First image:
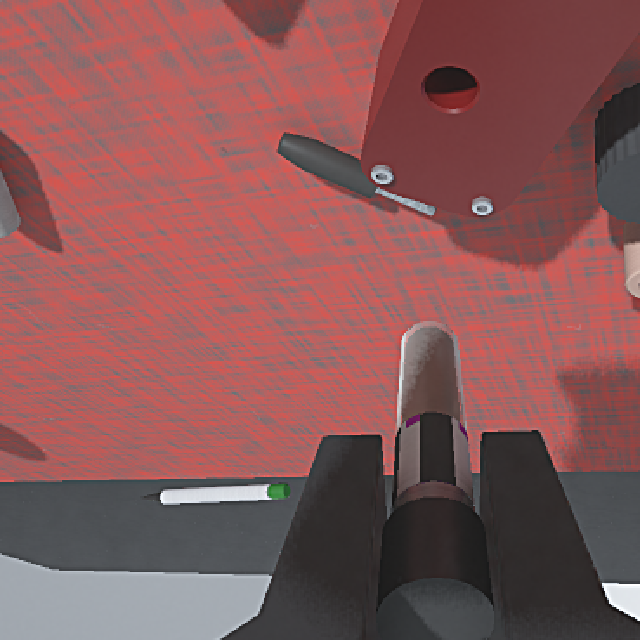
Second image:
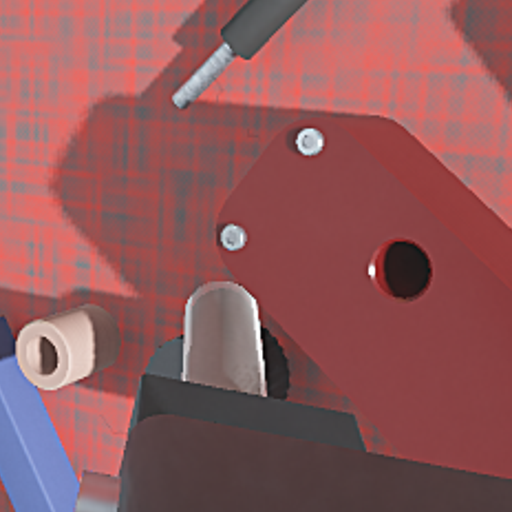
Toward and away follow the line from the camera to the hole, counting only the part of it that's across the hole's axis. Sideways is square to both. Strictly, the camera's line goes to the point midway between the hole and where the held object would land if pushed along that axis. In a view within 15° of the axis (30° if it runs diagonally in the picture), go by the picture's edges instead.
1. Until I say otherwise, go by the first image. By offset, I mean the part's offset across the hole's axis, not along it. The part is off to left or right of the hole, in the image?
Right
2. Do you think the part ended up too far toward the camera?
No
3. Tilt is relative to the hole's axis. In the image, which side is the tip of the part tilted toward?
Left
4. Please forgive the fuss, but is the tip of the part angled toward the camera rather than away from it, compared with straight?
No
